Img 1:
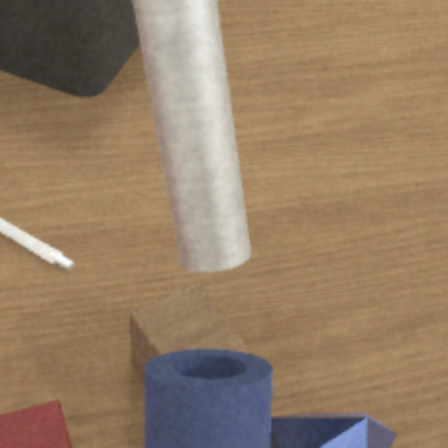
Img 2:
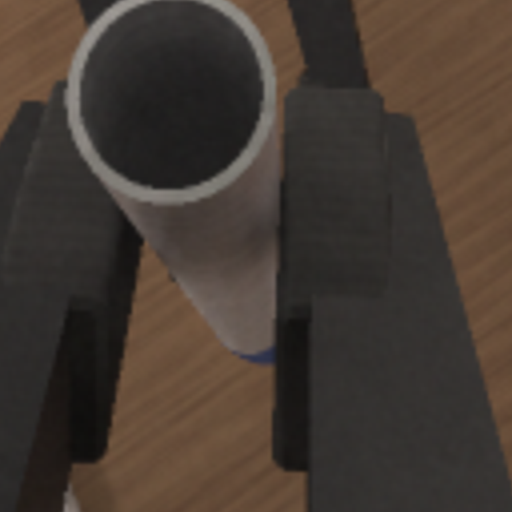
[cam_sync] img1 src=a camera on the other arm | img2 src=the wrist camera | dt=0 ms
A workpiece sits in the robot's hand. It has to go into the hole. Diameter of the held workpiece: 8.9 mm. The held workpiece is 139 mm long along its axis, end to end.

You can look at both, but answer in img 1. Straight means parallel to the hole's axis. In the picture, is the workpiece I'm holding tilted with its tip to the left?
No
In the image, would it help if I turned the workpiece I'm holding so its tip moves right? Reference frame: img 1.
No
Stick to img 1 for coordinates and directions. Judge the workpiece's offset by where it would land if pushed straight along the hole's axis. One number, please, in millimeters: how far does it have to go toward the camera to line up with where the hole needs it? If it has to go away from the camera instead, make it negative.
-1.1 mm
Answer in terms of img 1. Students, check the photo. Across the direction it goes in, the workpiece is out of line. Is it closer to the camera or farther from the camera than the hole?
Closer
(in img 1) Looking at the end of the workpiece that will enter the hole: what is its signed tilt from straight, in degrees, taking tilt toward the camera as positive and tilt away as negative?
-13.0°
